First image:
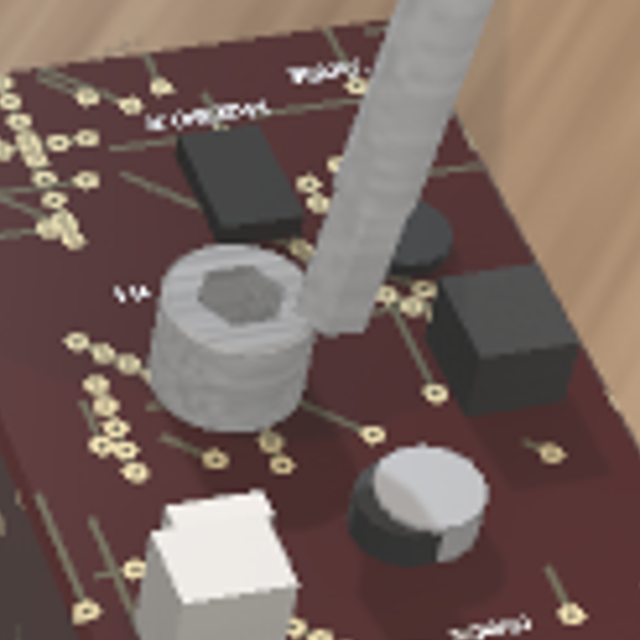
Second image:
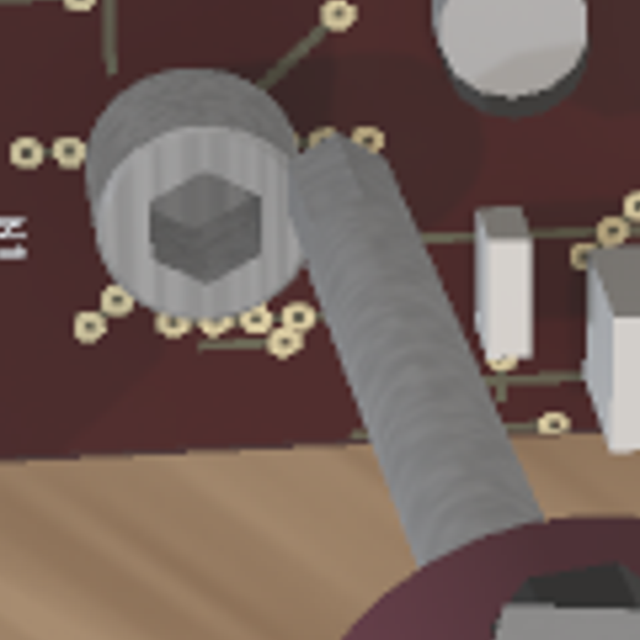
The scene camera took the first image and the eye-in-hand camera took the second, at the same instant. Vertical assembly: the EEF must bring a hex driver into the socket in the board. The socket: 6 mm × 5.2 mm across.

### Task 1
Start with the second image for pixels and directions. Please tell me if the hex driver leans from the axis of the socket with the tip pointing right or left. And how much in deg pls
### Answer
2 degrees left
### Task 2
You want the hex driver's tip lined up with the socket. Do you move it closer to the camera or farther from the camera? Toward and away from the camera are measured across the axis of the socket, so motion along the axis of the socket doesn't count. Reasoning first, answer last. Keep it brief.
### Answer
The second image: tip at (335, 183), socket at (206, 227)
The first image: tip at (330, 312), socket at (241, 295)
Let g be the gap along the axis, d the offset away from the second image's camera, and s the offset to the right in the second image
s ≈ 6.3 mm
In the second image it looks -0.8 mm out along the axis: 0.43 g + 0.9 d - 0.03 s = -0.8
In the first image it looks -0.1 mm out along the axis: 0.74 g - 0.42 d - 0.52 s = -0.1
Solving: g = 3.1 mm, d = -2.1 mm
=> farther
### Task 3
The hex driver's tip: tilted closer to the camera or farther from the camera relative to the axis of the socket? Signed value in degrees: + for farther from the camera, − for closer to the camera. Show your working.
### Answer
Tip at (335, 183)
30 mm back along its center line: (426, 406)
If it were straight, that would be at (418, 481)
The difference has a component of 69.3 px closer to the camera
At about 21.1 px/mm, that's 69.3 / 21.1 = 3.3 mm
Its back end leans asin(3.3 / 30) = 6° that way, so its tip points farther from the camera
=> 6
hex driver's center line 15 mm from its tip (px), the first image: (398, 128)
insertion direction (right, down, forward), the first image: [-0.04, 0.62, 0.78]
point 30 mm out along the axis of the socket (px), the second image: (272, 527)
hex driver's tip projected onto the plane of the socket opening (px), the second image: (328, 156)
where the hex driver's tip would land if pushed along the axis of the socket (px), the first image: (323, 348)
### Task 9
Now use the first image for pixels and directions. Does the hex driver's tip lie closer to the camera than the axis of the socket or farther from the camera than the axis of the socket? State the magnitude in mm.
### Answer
3.5 mm closer
